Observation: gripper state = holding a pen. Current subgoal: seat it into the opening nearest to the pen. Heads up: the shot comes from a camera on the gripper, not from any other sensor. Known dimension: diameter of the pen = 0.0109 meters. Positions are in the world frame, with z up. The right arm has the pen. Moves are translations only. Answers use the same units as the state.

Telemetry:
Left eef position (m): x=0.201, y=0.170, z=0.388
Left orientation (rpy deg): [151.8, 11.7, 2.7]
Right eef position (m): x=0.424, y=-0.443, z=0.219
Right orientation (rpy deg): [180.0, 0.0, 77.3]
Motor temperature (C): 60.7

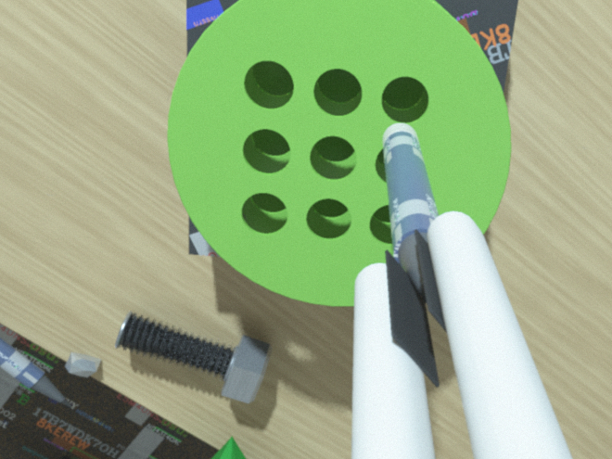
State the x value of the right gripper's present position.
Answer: 0.424
